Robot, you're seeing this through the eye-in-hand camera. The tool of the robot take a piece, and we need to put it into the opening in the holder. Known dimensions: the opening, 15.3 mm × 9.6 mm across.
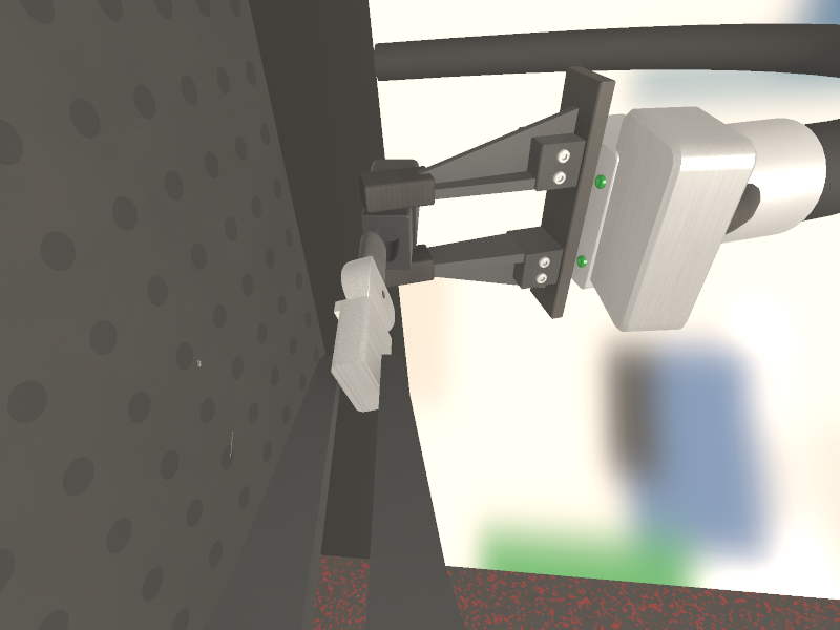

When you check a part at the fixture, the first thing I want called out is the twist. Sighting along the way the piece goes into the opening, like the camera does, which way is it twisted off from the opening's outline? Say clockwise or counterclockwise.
counterclockwise

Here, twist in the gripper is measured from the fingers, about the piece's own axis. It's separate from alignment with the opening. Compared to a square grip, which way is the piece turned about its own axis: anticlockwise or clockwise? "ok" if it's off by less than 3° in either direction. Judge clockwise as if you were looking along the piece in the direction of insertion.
anticlockwise

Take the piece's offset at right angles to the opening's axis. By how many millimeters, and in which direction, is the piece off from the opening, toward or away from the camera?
1.5 mm away from the camera

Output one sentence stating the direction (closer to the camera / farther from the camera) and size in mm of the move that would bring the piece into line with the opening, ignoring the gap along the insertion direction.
Move it 1.5 mm closer to the camera.

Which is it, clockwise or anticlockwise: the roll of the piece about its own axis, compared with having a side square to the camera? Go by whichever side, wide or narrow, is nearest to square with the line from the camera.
anticlockwise

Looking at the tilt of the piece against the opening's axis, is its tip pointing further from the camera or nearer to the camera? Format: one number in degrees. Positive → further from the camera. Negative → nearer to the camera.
-4.6

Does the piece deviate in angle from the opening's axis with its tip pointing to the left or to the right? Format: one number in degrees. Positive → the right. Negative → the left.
-4.1

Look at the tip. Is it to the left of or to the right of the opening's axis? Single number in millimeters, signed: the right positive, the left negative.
-4.5

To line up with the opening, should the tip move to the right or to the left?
right

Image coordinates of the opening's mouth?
(386,244)

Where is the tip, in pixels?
(373,246)

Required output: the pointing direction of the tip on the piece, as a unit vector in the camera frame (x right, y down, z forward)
[-0.01, -0.70, 0.71]

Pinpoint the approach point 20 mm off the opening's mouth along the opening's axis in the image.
(381,274)

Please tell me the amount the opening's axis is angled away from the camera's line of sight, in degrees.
30.5°

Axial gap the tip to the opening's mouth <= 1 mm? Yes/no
yes

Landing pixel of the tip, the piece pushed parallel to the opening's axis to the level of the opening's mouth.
(374,245)

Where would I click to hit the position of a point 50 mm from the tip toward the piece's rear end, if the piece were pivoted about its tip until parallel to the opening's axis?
(354,335)
